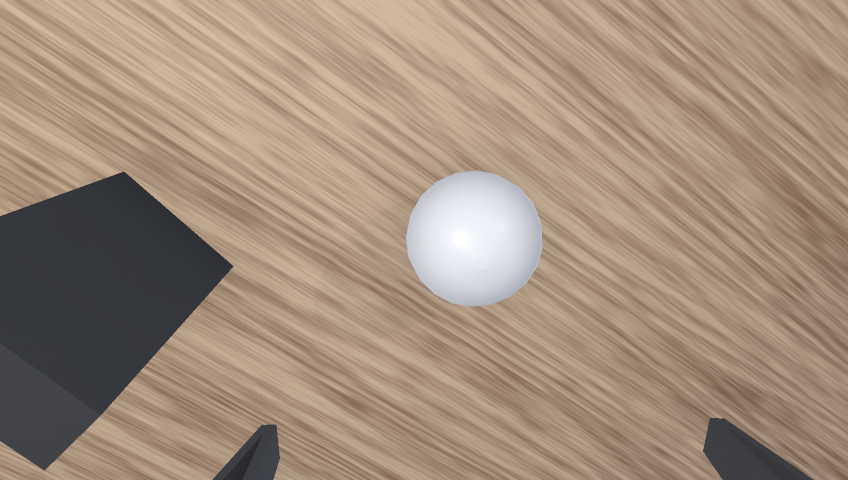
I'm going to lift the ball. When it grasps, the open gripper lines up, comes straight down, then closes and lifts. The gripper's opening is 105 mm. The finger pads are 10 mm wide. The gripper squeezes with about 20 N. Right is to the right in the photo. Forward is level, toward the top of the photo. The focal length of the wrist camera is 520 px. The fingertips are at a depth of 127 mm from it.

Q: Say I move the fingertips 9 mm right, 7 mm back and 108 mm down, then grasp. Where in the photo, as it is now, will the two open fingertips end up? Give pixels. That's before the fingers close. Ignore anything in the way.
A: (359, 288) and (594, 286)

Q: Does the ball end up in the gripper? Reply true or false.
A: false
